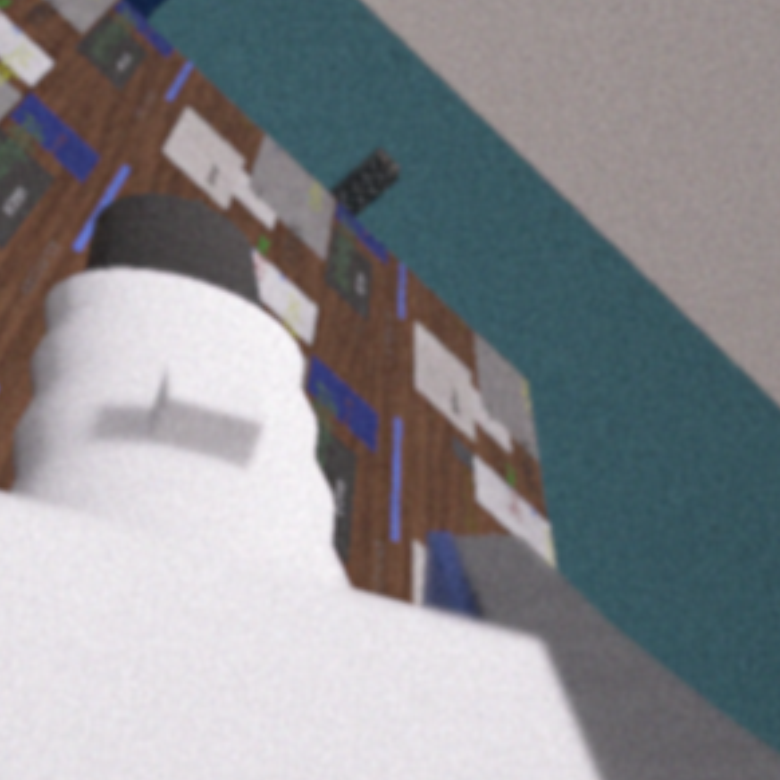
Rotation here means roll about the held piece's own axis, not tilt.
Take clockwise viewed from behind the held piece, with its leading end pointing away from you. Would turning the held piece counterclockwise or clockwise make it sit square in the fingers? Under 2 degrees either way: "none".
counterclockwise
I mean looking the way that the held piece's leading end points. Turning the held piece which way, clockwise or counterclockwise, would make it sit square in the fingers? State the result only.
counterclockwise
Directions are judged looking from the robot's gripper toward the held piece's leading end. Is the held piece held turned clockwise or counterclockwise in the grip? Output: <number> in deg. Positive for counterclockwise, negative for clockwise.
-17.9
